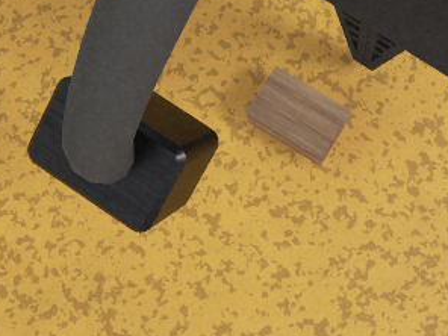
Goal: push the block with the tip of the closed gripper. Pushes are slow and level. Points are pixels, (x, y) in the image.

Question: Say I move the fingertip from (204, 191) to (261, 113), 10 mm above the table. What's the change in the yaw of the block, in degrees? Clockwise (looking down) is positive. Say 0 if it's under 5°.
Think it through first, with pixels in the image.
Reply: In the image, it goes mostly up.
The center of mass is at (298, 116).
The push's line passes left of the center of mass.
Pushing up, left of the center of mass, turns it clockwise.
Answer: 16
